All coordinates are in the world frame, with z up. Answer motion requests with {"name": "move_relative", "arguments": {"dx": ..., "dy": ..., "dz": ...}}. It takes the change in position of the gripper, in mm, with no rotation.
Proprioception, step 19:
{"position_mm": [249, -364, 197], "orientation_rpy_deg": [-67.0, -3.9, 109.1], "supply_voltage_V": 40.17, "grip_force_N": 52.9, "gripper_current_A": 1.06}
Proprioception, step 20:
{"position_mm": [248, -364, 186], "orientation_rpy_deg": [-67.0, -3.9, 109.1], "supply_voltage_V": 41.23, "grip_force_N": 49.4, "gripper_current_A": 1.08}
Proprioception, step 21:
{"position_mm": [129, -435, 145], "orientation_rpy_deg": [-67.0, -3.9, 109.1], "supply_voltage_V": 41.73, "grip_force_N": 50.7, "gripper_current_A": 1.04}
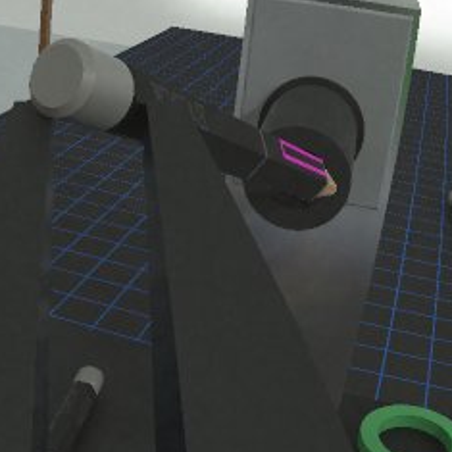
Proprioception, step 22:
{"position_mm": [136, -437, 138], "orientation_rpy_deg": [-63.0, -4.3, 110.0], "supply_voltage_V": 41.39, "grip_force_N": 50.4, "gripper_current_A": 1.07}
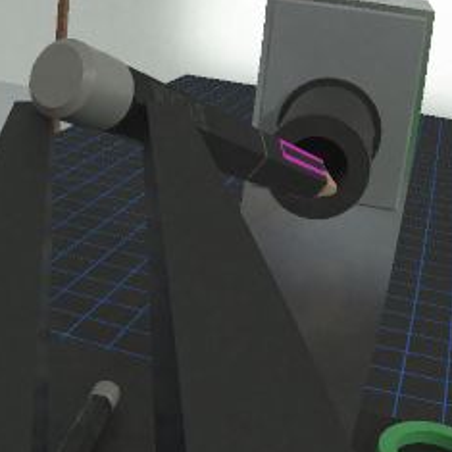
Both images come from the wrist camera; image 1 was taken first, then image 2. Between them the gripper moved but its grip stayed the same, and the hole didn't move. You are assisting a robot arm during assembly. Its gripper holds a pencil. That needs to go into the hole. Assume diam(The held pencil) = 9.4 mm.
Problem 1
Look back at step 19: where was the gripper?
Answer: [249, -364, 197]
